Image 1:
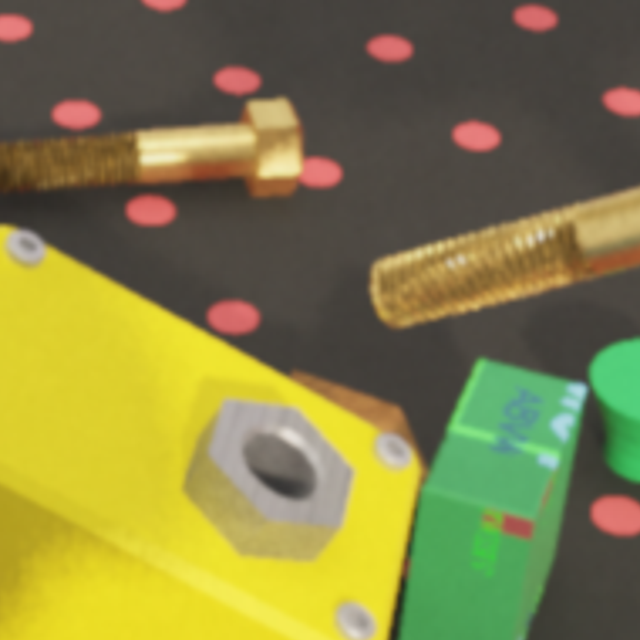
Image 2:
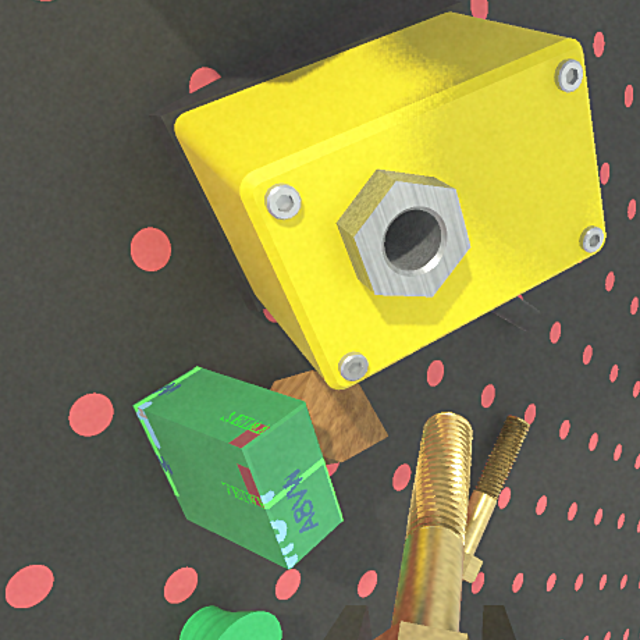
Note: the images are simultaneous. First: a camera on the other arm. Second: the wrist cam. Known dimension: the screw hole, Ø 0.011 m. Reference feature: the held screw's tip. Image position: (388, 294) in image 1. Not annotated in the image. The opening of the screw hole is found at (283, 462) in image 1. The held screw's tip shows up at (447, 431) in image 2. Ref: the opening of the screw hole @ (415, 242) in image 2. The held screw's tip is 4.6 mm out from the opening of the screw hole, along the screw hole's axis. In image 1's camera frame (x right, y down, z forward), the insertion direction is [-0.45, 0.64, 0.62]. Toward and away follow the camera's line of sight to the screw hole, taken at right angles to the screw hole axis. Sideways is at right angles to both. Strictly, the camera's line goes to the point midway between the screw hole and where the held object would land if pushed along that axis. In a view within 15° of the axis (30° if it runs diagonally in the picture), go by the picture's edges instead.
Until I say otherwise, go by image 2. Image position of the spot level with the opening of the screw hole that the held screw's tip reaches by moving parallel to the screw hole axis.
(436, 420)
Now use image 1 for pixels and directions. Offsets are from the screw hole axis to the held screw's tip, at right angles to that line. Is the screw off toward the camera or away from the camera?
away from the camera
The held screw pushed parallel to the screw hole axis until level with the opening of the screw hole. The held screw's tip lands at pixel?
(371, 315)
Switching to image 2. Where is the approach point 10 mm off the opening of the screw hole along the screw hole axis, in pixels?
(443, 262)
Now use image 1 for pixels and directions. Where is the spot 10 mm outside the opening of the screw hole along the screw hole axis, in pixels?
(321, 412)
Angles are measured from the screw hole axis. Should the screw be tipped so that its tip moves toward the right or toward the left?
Its tip should move toward the right.
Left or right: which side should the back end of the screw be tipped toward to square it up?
Left
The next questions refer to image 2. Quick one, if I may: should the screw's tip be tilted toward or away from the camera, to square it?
Toward
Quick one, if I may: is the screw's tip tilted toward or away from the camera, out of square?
Away
